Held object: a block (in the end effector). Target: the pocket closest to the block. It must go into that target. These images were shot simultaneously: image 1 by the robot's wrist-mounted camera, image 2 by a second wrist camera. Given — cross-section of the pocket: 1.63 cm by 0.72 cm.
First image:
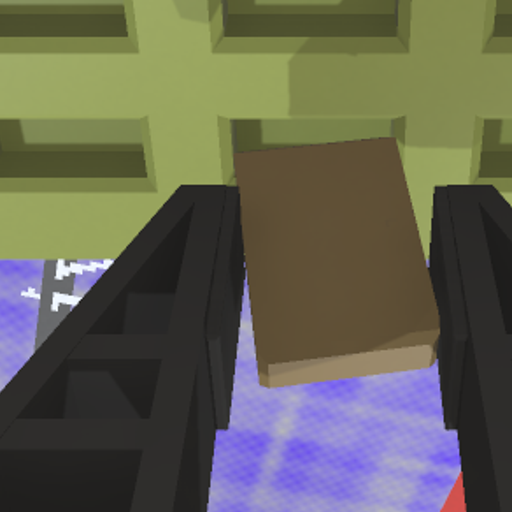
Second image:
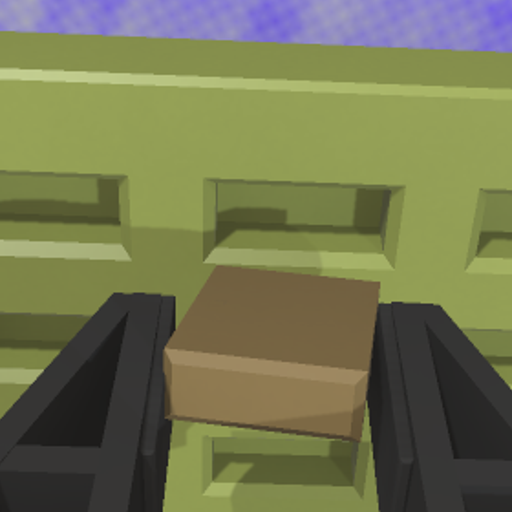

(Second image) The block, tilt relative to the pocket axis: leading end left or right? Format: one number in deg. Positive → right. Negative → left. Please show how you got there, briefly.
Leading end at (296, 300)
20 mm back along its center line: (264, 390)
If it were straight, that would be at (301, 456)
The difference has a component of 33.7 px left
At about 13.41 px/mm, that's 33.7 / 13.41 = 2.5 mm
Its tail end leans asin(2.5 / 20) = 7° that way, so its leading end points right
Answer: 7
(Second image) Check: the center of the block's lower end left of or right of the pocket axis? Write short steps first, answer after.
Leading end at (296, 300), pocket at (301, 225)
Gap along the axis ≈ 6.4 mm
Pushed straight in, it lands at (295, 260)
Its miss has a component of 7.1 px left
Scale that way ≈ 10.54 px/mm
Offset = 7.1 / 10.54 = 0.7 mm
Answer: Left
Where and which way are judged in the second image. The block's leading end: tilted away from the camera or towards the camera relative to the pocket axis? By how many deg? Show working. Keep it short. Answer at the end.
Leading end at (296, 300)
20 mm back along its center line: (264, 390)
If it were straight, that would be at (301, 456)
The difference has a component of 57.5 px towards the camera
At about 9.86 px/mm, that's 57.5 / 9.86 = 5.8 mm
Its tail end leans asin(5.8 / 20) = 17° that way, so its leading end points away from the camera
Answer: 17° away
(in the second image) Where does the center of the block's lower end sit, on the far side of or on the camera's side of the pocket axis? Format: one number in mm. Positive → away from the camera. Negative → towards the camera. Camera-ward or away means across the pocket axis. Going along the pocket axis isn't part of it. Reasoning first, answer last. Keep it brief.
The second image: leading end at (296, 300), pocket at (301, 225)
The first image: leading end at (313, 158), pocket at (312, 154)
Let g be the gap along the axis, d the offset away from the second image's camera, and s the offset to the right in the second image
s ≈ -0.7 mm
In the second image it looks 6.7 mm out along the axis: 0.53 g + 0.85 d + 0.01 s = 6.7
In the first image it looks 0.3 mm out along the axis: 0.56 g - 0.82 d + 0.11 s = 0.3
Solving: g = 6.4 mm, d = 3.9 mm
Answer: 3.9
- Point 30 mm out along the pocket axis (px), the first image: (304, 375)
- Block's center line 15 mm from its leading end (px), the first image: (338, 295)
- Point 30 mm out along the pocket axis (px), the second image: (310, 452)
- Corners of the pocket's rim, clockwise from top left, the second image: (215, 189), (392, 195), (384, 260), (214, 254)
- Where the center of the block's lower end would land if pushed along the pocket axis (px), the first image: (315, 121)
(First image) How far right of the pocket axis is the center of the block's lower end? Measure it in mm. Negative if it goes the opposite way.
0.2
